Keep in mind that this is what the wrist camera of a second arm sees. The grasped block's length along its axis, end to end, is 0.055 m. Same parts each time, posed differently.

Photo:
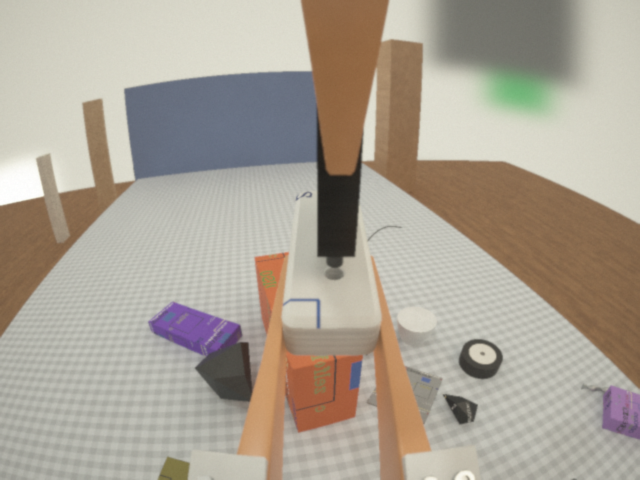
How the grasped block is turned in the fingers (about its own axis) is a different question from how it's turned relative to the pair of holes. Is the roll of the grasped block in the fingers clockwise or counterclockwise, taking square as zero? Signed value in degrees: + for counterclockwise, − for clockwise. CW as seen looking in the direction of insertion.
0
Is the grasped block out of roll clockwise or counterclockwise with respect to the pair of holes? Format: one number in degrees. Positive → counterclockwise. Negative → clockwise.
0
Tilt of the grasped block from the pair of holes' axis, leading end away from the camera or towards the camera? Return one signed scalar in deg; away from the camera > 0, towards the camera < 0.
0
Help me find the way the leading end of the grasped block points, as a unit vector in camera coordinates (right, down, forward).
[0.00, 0.81, 0.58]

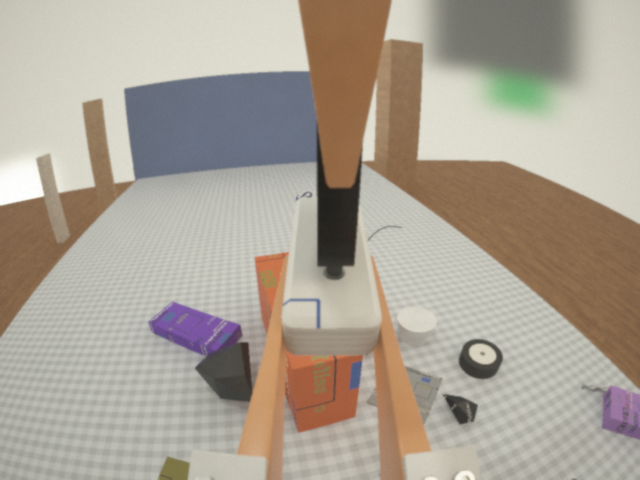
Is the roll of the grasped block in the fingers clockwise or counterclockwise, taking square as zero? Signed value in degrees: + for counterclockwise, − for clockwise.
0
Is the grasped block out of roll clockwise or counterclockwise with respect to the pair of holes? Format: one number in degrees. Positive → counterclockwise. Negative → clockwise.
0
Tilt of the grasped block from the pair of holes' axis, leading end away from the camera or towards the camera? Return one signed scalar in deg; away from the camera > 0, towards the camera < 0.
0
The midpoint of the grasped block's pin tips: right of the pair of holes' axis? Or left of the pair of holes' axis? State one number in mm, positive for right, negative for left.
0.0
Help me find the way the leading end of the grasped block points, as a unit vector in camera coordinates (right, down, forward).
[0.00, 0.82, 0.58]

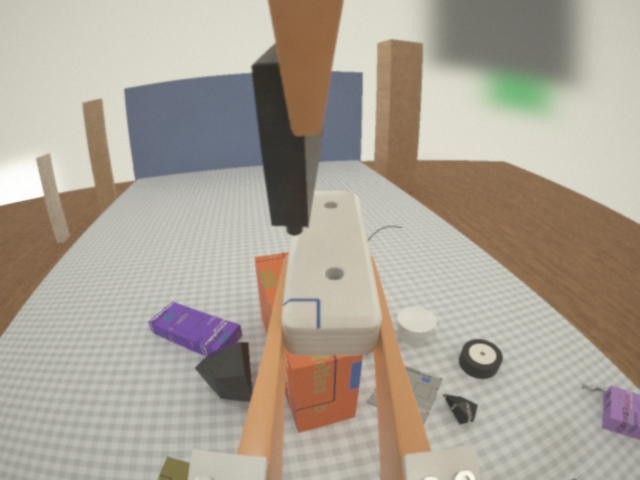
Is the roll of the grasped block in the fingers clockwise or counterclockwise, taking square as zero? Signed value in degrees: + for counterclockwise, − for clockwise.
-11
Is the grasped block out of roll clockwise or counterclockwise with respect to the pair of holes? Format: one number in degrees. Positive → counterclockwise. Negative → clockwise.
-5
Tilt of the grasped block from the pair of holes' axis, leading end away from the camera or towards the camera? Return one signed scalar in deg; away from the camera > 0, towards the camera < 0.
9
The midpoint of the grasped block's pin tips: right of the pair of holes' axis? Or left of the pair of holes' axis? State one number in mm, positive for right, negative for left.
-10.7
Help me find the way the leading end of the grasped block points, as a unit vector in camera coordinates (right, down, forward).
[0.01, 0.71, 0.71]

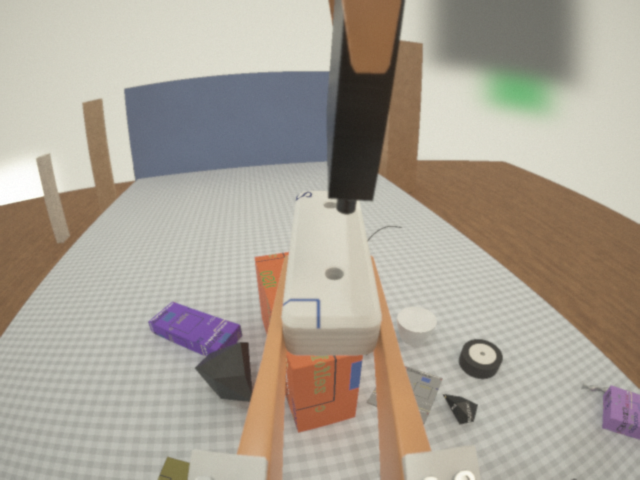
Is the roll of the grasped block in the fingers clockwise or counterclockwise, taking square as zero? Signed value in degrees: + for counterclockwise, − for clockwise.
0
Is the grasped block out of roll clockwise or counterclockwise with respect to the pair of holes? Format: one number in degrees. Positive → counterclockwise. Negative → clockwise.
0
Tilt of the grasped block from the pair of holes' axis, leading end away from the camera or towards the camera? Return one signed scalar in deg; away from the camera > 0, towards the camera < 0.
7
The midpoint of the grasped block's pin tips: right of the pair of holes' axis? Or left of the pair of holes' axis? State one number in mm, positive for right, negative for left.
2.7
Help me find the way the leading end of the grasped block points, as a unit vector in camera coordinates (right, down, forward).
[-0.06, 0.74, 0.67]

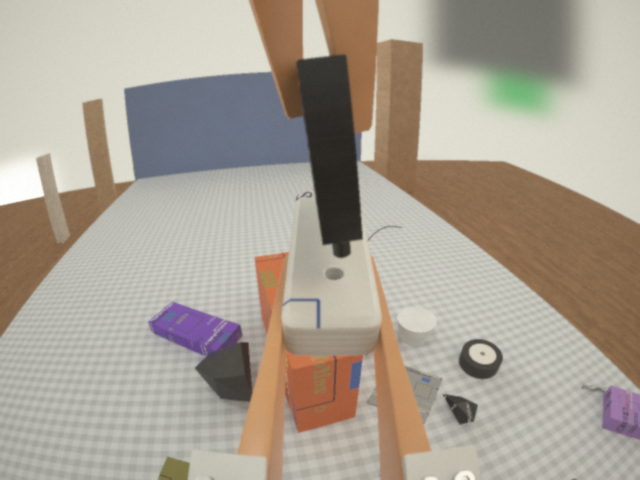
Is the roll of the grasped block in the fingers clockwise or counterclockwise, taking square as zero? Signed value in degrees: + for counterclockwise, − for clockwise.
-23
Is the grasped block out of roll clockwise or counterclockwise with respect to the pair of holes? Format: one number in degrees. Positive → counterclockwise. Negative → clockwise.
5
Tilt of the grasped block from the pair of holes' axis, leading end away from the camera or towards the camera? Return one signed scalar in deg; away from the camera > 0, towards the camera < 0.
-5
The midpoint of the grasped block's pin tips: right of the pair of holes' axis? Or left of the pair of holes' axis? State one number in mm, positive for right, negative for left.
0.4
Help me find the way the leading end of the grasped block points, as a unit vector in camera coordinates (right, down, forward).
[0.12, 0.86, 0.50]

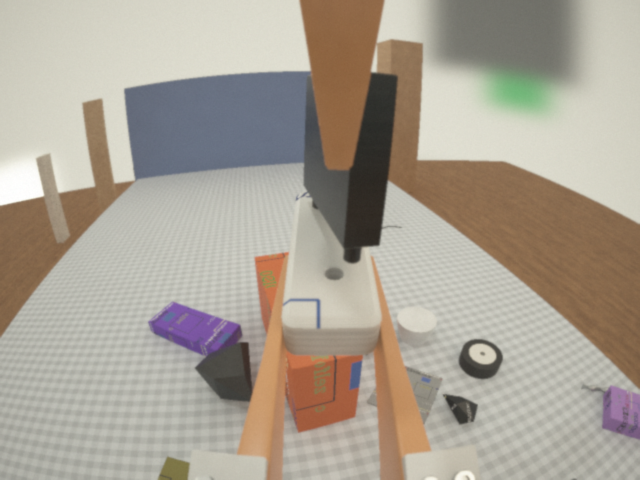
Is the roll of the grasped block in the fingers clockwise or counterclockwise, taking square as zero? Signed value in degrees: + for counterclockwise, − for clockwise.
16
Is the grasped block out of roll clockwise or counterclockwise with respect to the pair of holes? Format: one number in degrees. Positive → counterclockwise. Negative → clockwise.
13
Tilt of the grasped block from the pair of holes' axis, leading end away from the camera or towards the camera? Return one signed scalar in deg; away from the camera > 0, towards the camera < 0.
-9
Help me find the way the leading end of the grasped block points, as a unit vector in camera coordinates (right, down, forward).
[-0.04, 0.89, 0.45]
